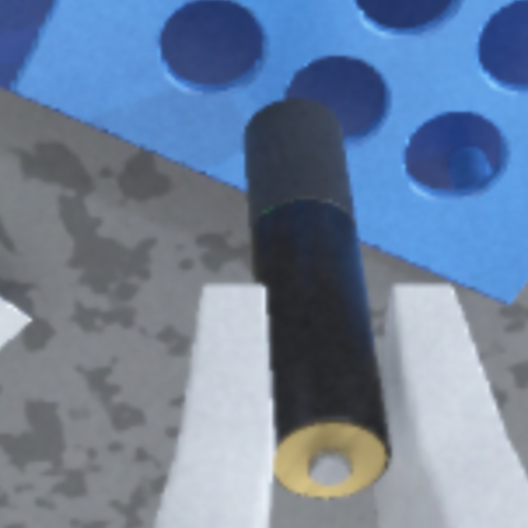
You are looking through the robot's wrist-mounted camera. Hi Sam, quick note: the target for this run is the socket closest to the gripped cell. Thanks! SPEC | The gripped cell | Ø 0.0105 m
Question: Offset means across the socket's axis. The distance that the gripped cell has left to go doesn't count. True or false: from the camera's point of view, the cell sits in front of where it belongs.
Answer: True
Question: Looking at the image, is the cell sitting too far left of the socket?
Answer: Yes
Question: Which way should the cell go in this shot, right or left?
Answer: It should go right.
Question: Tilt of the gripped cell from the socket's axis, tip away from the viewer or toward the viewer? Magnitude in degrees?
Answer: toward, 8°
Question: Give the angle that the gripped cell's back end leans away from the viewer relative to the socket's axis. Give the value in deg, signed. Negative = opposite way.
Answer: 8
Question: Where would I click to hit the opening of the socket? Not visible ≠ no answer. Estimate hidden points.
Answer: (335, 103)
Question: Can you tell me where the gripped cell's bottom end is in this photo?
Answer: (292, 135)
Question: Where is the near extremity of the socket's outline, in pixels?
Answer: (328, 58)
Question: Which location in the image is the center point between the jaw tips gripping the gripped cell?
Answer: (319, 372)
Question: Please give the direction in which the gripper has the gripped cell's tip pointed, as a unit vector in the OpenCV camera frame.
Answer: [-0.01, -0.64, 0.77]
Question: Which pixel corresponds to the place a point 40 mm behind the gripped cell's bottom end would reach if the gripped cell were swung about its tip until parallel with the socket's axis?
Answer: (324, 373)
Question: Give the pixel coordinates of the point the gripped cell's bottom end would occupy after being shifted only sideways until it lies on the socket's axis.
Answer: (342, 136)
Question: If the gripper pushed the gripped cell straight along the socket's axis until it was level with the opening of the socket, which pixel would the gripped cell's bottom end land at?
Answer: (288, 102)
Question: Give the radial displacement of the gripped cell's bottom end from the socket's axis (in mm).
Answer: 5.2 mm
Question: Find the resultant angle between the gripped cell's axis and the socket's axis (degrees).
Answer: 8°
